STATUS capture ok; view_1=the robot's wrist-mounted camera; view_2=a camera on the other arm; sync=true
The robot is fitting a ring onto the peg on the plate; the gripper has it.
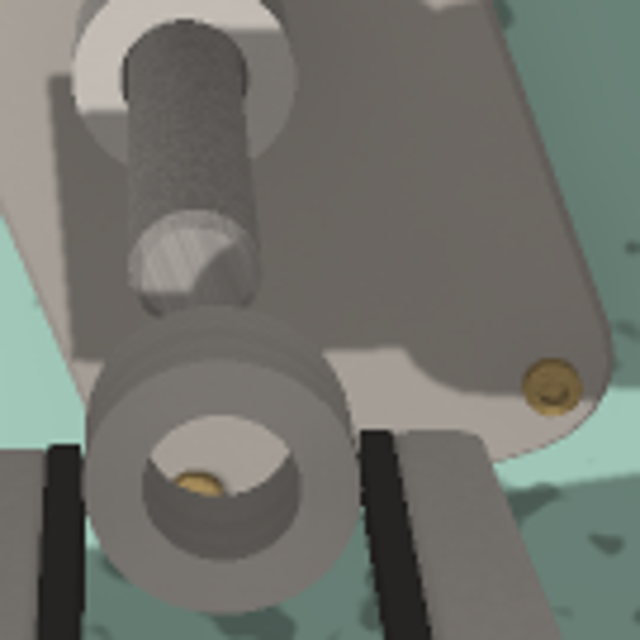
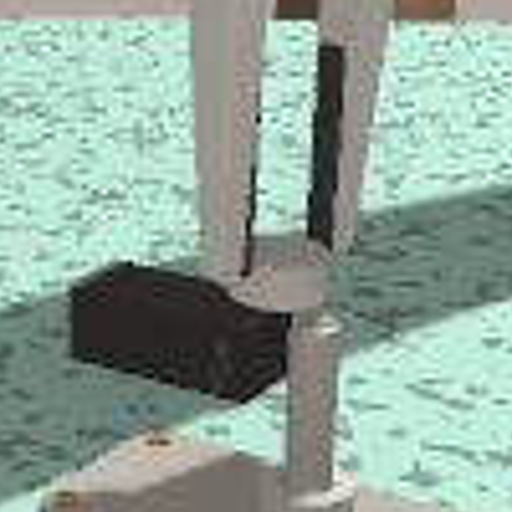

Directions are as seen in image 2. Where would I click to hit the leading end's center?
(275, 292)
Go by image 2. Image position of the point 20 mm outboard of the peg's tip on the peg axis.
(324, 193)
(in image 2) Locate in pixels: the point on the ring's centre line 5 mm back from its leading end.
(278, 262)
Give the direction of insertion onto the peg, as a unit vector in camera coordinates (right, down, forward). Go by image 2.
[-0.07, 0.93, 0.36]
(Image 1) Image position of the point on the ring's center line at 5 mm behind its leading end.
(220, 470)
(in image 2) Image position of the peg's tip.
(316, 320)
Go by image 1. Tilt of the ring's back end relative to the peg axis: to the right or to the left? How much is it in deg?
left, 0.2 degrees
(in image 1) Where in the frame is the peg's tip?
(196, 277)
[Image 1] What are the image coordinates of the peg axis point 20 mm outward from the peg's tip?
(208, 475)
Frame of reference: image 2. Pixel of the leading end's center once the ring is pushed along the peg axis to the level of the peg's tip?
(274, 305)
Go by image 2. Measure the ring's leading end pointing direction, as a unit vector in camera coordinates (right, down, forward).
[-0.12, 0.91, 0.39]
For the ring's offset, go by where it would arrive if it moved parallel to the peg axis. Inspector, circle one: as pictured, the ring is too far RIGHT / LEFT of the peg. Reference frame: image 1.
Right
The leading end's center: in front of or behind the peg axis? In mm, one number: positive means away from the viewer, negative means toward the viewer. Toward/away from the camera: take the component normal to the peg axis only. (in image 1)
8.4
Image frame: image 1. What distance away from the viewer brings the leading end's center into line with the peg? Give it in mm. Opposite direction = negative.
-8.4
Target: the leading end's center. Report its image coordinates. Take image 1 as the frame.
(217, 426)
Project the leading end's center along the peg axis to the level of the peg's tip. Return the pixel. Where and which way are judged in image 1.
(216, 405)
